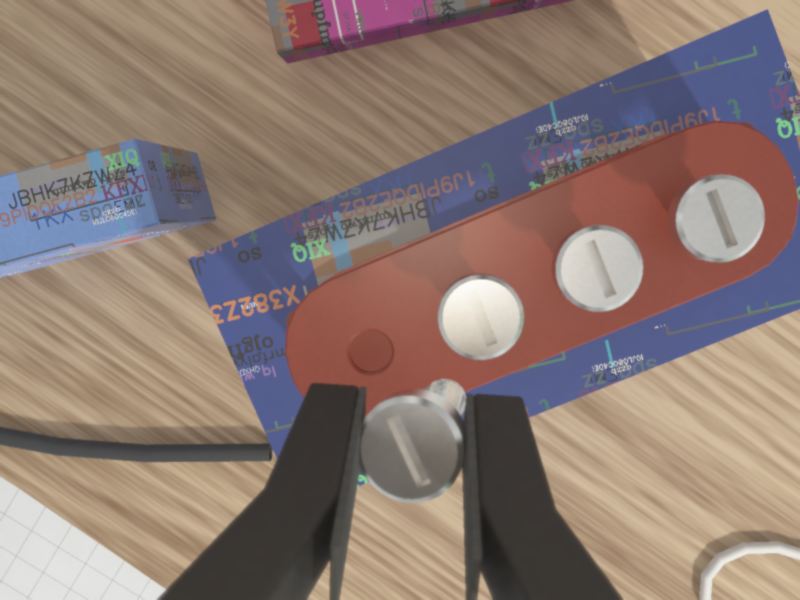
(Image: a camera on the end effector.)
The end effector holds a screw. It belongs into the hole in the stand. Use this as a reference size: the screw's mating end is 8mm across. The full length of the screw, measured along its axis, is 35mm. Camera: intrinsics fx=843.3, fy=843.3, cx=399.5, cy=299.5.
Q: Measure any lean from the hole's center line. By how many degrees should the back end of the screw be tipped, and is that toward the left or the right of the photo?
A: 9°, toward the right.
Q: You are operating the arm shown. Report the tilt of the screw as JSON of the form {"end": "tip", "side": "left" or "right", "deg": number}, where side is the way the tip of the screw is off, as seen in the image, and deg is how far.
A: {"end": "tip", "side": "right", "deg": 9}
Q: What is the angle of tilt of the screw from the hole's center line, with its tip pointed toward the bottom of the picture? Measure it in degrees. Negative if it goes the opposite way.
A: 1
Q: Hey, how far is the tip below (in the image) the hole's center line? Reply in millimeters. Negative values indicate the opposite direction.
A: 6
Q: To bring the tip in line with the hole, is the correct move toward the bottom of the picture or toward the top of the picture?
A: up
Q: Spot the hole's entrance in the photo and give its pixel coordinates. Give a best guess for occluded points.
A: x=370, y=352
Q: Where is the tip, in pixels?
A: x=445, y=400
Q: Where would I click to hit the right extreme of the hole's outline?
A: x=391, y=352
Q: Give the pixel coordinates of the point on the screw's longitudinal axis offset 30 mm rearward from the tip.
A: x=414, y=442
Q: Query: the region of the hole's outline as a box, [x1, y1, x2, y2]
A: [349, 331, 391, 373]
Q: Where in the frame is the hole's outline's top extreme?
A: x=370, y=331
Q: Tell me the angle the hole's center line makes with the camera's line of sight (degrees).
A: 11°
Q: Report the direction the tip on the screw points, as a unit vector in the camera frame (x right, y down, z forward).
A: [0.20, -0.09, 0.98]
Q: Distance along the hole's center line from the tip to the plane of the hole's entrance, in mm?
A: Hard to tell from nearly end-on: roughly 3 to 20 mm. A look from the side would help.
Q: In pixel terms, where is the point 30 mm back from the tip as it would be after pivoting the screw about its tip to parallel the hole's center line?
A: x=449, y=448
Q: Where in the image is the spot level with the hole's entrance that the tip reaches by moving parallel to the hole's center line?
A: x=443, y=382
